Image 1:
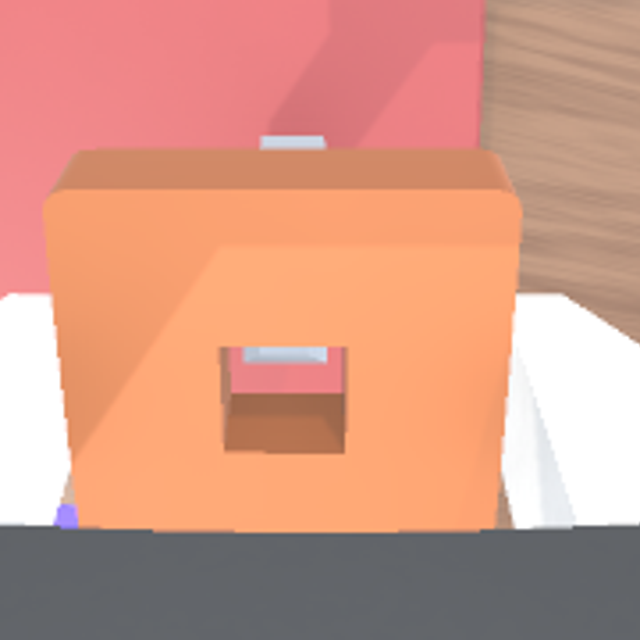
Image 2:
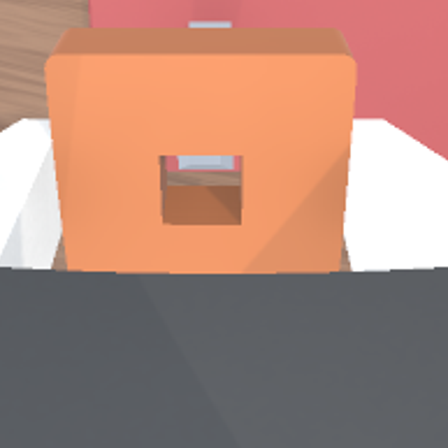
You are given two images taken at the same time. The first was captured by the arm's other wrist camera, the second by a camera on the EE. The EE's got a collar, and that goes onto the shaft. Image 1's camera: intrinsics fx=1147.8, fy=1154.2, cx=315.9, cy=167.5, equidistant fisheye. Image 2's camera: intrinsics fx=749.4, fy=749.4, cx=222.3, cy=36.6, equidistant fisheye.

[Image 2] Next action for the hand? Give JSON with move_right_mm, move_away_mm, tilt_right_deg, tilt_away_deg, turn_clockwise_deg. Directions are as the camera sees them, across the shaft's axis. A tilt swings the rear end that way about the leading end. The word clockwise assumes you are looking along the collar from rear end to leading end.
{"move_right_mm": 0.3, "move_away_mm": 0.3, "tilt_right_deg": 0, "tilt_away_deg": 0, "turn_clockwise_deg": 0}
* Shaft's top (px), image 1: [284, 334]
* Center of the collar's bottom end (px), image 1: [286, 344]
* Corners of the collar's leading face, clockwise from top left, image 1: [66, 148], [504, 148], [477, 508], [101, 506]
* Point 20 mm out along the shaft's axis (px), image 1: [278, 440]
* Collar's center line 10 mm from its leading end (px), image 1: [283, 394]
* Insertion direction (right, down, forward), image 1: [0.00, -0.34, 0.94]
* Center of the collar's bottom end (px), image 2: [203, 154]
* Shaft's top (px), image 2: [205, 151]
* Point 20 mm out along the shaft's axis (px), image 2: [202, 220]
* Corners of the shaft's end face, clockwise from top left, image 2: [189, 137], [220, 137], [220, 165], [189, 165]
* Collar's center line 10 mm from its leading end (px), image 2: [201, 186]
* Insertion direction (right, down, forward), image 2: [0.00, -0.34, 0.94]
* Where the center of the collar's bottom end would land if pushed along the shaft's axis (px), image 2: [203, 149]
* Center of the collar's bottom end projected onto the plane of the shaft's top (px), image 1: [286, 337]
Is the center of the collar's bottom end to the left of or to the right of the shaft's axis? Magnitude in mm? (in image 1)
0 mm
